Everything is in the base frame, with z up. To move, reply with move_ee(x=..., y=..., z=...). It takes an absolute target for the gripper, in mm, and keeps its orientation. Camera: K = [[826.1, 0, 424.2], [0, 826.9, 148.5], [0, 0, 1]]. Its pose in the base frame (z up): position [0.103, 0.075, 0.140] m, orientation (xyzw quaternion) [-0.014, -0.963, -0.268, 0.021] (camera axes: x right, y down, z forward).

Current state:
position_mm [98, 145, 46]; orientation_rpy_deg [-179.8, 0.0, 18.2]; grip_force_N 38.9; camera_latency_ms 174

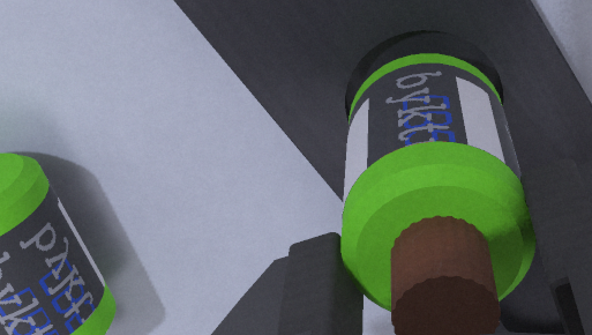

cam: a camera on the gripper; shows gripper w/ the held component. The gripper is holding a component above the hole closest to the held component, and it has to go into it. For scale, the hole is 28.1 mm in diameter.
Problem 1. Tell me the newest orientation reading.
[-179.8, 0.0, 18.2]

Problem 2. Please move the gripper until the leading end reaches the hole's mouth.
move_ee(x=98, y=145, z=41)

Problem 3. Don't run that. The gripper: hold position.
move_ee(x=98, y=145, z=46)
